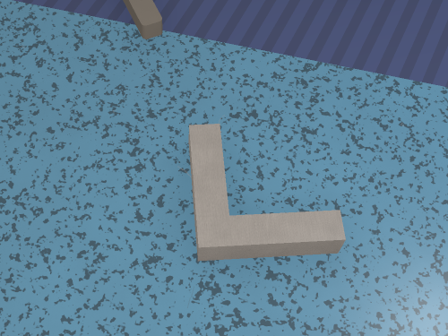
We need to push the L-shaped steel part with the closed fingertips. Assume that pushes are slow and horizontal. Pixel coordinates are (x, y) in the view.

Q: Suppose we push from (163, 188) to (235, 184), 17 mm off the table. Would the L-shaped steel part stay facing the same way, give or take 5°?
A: No.
